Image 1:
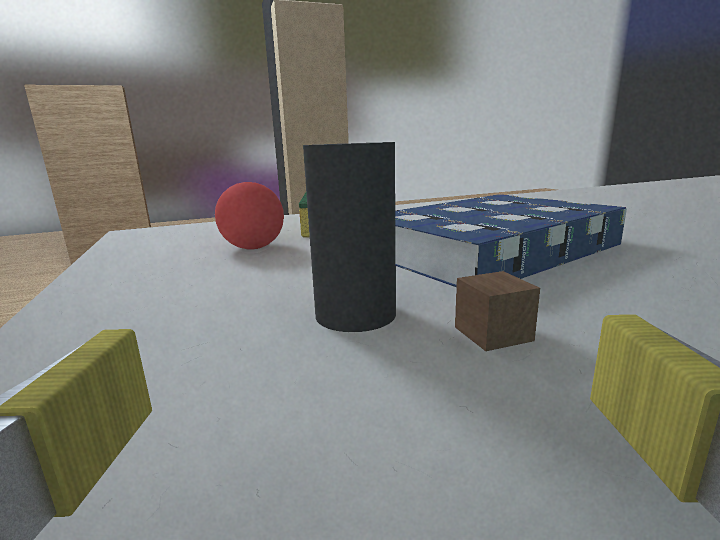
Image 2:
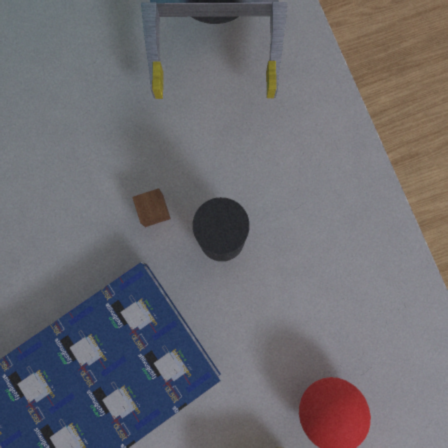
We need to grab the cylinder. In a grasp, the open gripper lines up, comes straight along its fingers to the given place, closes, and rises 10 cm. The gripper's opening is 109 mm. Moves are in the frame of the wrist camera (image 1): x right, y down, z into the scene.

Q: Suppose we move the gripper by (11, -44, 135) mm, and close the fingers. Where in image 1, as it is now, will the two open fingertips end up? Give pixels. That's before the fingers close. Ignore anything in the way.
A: (287, 235) and (477, 229)

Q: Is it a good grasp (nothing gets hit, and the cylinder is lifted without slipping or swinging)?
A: Yes.
